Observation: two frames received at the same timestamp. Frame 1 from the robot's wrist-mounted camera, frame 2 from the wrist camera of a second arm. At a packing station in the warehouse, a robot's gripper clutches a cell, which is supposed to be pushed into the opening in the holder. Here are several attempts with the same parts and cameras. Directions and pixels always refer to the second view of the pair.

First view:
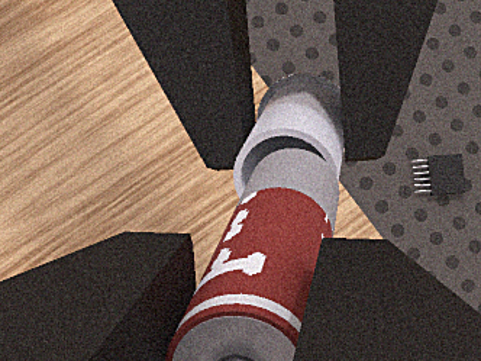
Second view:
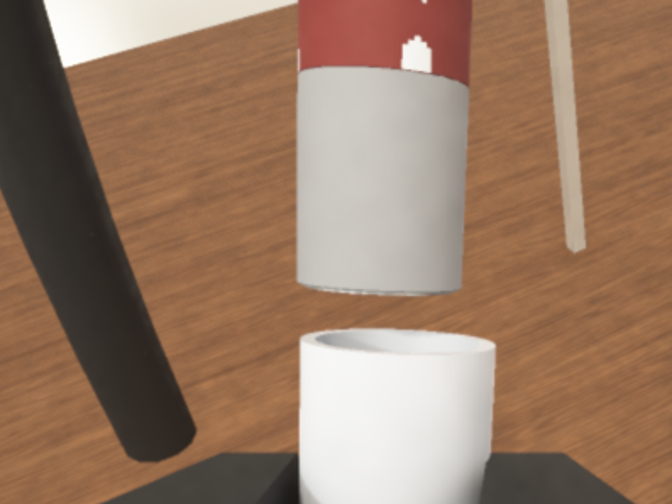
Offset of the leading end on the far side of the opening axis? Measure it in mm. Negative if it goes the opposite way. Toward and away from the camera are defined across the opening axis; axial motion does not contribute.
0.7
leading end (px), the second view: [380, 288]

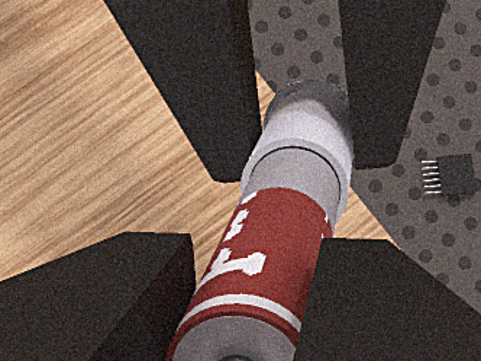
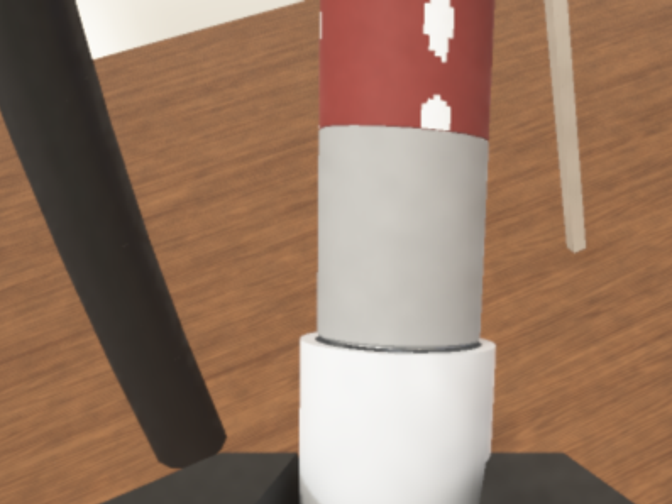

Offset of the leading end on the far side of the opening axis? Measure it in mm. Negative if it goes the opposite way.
0.0
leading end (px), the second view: [399, 339]

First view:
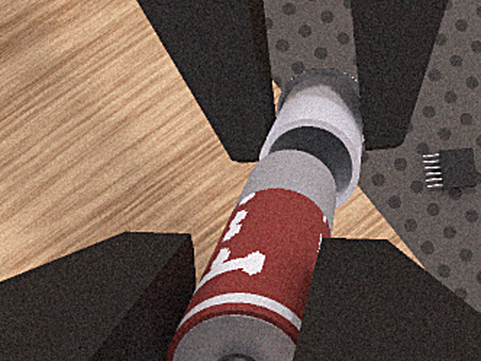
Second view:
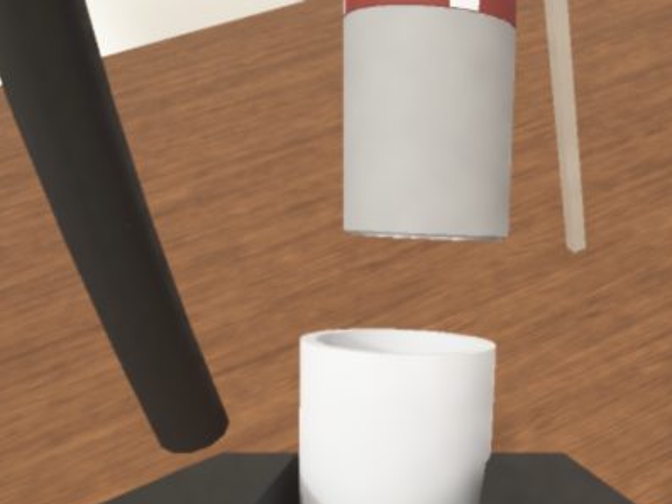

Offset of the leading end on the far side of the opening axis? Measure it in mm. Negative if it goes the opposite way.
0.4
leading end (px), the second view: [426, 237]
